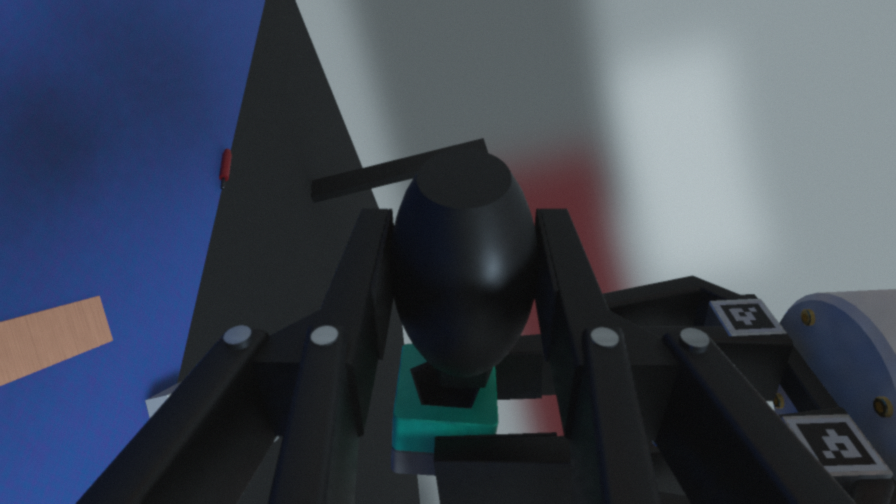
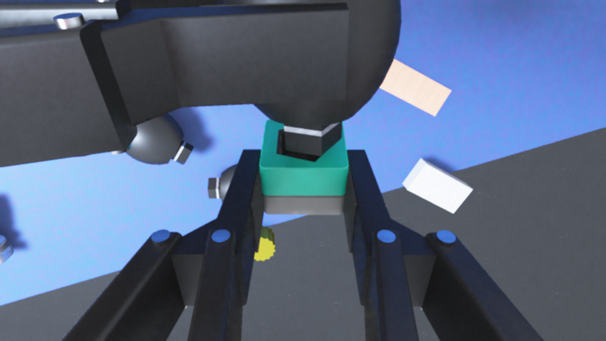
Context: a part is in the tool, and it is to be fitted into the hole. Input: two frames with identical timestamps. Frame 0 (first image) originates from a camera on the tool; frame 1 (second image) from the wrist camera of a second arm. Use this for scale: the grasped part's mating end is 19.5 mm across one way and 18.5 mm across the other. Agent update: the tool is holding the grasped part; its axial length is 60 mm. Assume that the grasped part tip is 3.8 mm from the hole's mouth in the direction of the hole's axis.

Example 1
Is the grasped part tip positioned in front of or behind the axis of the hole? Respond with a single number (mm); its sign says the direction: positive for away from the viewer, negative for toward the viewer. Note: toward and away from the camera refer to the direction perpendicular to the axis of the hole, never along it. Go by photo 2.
-4
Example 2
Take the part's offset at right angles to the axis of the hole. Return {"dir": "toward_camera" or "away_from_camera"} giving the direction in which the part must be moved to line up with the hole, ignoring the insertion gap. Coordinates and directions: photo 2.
{"dir": "away_from_camera"}
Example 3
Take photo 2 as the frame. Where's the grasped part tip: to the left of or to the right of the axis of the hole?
right
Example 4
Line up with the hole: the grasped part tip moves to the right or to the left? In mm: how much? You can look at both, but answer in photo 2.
left, 2 mm
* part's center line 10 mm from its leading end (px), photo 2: [310, 114]
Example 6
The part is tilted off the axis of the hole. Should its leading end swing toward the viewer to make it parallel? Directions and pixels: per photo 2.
no
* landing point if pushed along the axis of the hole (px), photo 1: [462, 375]
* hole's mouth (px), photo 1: [447, 381]
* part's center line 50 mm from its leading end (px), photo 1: [464, 215]
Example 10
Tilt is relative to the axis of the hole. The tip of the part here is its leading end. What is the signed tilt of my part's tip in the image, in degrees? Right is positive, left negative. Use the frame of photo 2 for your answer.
2°
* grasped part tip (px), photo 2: [311, 140]
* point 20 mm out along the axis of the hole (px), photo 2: [304, 91]
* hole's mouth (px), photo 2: [304, 141]
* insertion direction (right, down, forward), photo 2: [0.00, 0.74, 0.67]
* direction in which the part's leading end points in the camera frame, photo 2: [0.03, 0.80, 0.60]
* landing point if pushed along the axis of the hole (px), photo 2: [311, 149]
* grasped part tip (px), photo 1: [463, 366]
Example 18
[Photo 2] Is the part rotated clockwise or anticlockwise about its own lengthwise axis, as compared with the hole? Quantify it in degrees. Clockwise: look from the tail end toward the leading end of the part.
0 degrees
